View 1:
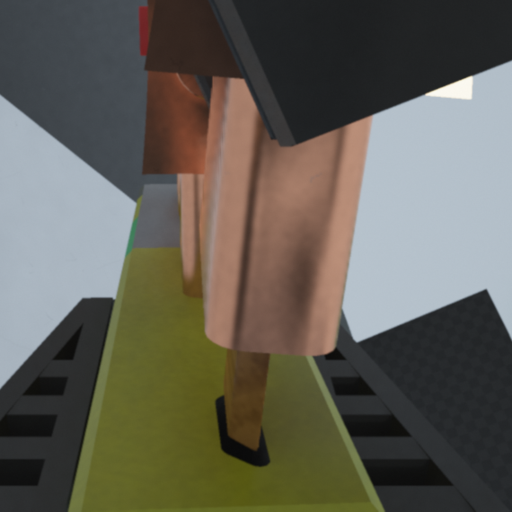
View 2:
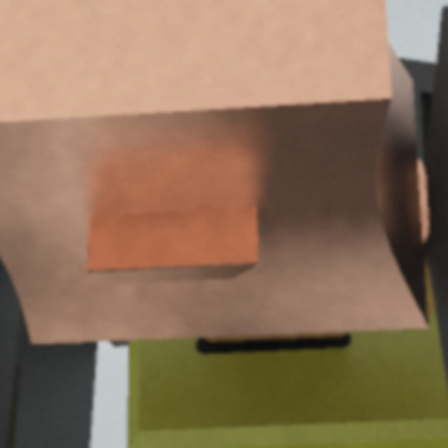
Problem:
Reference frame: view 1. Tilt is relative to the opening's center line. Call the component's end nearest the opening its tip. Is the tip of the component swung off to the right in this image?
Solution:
No.
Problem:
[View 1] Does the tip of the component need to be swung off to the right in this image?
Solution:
Yes.
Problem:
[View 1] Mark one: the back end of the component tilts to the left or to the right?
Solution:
right
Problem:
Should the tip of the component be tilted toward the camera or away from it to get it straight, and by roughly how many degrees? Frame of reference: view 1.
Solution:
Toward the camera, 2°
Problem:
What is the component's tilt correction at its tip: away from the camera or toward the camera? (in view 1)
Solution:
The tip needs 2° toward the camera.
